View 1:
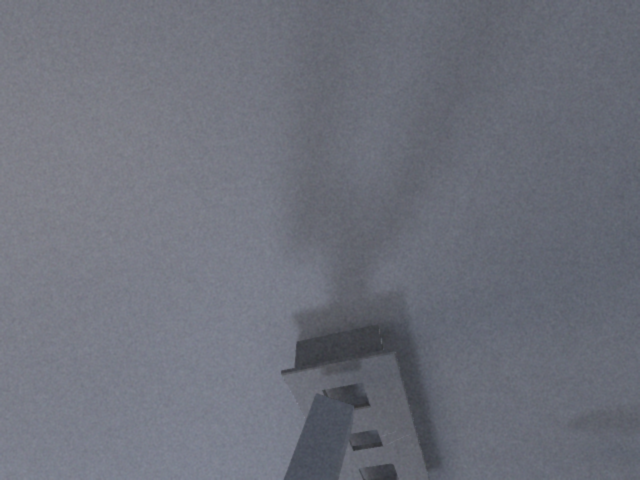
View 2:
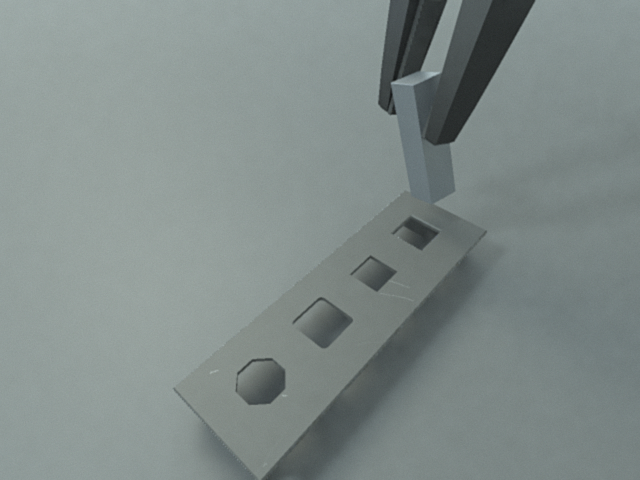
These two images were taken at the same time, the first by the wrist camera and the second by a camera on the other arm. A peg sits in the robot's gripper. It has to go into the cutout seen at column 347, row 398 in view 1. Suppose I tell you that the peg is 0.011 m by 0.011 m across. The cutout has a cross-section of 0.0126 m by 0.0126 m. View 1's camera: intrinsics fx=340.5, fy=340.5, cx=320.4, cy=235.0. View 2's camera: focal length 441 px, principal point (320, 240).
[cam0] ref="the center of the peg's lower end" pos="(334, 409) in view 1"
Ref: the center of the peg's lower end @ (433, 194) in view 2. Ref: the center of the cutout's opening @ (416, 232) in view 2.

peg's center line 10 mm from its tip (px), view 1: (323, 444)
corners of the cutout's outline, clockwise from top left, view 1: (323, 390), (361, 383), (370, 406), (334, 413)
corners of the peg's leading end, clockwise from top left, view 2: (411, 196), (434, 184), (455, 191), (431, 205)
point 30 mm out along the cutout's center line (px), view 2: (428, 164)
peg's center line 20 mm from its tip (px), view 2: (425, 142)
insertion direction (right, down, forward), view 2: [0.03, 0.69, 0.72]
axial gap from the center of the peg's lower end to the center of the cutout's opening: 9.9 mm
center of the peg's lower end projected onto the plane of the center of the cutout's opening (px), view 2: (429, 214)
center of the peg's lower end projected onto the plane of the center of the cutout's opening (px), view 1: (333, 379)
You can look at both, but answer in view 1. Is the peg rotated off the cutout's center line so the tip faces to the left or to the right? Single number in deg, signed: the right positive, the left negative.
19.4
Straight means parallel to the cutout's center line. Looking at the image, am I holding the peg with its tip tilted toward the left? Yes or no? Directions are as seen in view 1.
No
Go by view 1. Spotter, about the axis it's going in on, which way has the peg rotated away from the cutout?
Clockwise
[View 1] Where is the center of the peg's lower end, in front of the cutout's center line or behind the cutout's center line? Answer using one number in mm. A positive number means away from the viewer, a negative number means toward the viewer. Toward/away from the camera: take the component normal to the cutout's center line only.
-10.2
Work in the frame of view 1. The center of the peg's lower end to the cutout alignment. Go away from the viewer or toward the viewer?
away
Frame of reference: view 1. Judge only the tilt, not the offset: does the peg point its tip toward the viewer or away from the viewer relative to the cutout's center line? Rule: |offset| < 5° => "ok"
ok
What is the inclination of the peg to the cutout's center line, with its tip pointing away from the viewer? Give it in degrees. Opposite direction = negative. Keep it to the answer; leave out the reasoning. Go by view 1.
-3.4
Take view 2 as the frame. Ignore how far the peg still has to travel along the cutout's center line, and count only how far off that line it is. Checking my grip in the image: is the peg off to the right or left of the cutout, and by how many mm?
Right, 3.2 mm
